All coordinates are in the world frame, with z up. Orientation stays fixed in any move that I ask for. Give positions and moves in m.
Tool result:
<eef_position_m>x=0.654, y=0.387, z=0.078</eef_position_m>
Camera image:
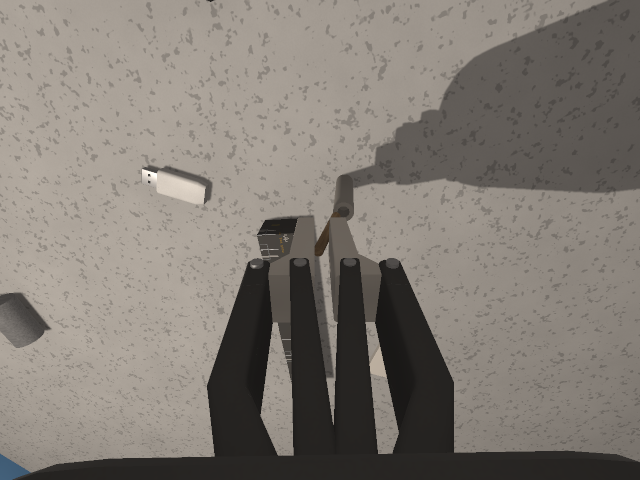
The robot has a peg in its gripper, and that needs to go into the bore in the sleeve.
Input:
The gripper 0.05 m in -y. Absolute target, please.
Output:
x=0.654, y=0.337, z=0.078
